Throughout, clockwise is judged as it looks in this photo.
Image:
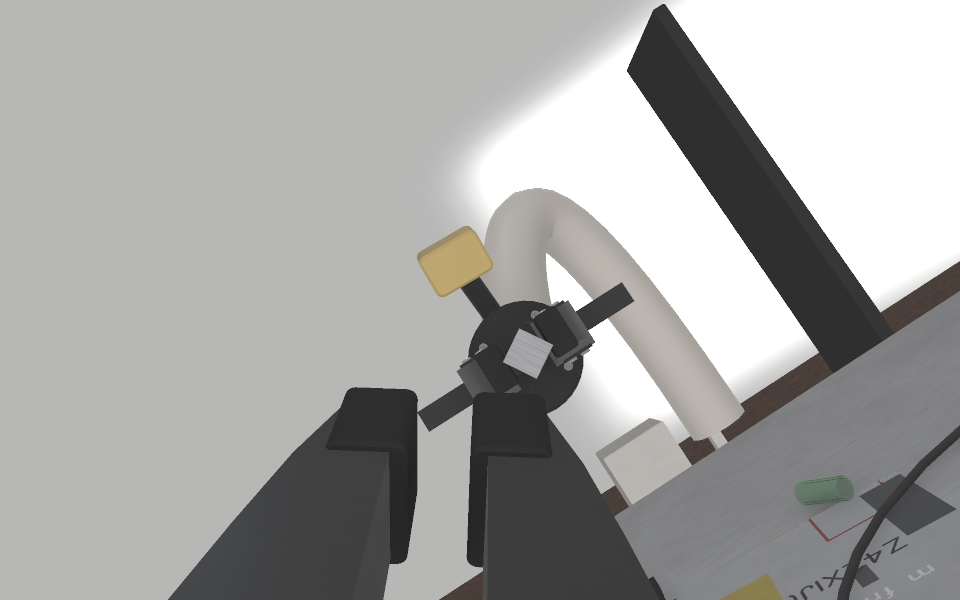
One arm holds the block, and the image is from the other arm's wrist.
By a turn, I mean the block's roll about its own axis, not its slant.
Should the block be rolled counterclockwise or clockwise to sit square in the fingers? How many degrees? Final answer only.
32 degrees clockwise
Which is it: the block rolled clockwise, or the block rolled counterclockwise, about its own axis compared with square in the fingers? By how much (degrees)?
32 degrees counterclockwise
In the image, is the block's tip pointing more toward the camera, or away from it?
toward
